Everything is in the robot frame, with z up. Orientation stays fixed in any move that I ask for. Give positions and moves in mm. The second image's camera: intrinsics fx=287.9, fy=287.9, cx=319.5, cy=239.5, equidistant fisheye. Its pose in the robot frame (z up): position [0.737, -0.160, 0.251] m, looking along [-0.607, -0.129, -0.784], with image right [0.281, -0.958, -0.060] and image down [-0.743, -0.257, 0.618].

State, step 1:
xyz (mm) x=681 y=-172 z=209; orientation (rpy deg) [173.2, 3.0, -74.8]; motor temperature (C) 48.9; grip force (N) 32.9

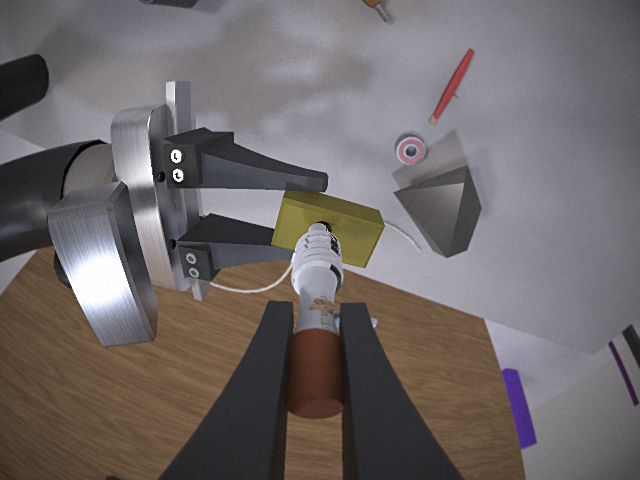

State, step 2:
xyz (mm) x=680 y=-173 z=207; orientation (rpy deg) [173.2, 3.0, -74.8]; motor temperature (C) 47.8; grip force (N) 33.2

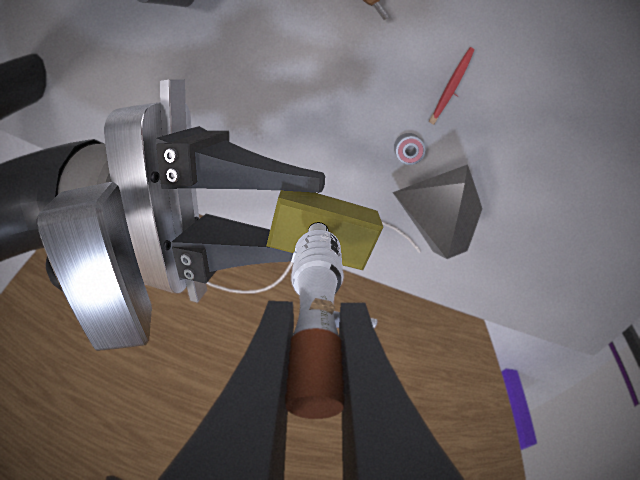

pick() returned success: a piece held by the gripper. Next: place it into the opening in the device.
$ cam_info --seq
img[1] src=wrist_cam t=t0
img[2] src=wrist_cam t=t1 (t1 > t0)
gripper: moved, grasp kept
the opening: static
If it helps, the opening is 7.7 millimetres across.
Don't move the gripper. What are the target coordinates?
x=680 y=-173 z=207

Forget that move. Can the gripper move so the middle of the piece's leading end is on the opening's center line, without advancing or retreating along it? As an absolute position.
x=680 y=-173 z=207
